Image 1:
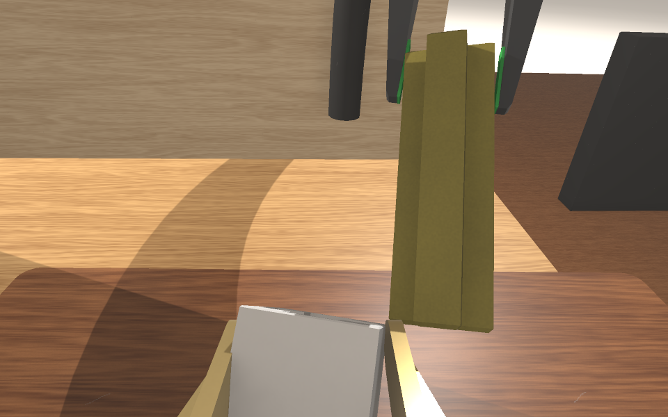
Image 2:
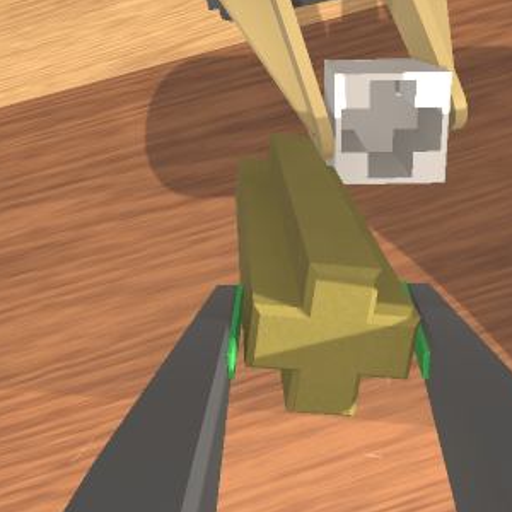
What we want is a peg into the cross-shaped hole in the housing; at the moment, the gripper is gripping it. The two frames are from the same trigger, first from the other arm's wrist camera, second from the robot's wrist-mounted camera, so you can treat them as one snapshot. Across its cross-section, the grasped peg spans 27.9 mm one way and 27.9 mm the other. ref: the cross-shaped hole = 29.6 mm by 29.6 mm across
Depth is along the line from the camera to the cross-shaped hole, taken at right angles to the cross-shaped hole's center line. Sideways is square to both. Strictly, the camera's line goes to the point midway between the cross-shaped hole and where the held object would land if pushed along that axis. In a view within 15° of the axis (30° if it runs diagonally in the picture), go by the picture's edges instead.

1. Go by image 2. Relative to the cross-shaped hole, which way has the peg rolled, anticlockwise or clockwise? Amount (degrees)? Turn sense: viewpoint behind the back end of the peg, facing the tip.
8 degrees clockwise
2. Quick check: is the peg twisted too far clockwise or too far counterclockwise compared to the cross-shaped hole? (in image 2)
clockwise
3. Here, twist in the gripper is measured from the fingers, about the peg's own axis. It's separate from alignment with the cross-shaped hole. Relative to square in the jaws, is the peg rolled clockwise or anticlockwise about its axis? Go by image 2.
Clockwise
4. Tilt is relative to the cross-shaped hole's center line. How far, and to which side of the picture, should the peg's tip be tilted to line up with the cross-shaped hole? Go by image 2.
3° to the right
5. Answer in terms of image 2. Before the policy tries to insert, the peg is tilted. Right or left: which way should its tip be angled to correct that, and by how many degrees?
Right, 3 degrees
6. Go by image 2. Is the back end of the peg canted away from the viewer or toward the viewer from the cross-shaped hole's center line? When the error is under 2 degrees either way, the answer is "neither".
neither
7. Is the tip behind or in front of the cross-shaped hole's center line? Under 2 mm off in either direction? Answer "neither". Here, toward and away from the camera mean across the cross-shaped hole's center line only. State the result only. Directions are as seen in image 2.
neither
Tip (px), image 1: (440, 327)
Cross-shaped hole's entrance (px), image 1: (322, 315)
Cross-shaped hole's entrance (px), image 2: (391, 130)
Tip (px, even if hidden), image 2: (284, 179)
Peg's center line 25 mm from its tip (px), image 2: (292, 208)
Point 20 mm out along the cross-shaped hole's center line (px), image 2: (406, 147)
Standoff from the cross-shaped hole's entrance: 1.5 mm
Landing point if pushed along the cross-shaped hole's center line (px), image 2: (283, 177)
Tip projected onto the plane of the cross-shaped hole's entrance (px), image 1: (440, 333)
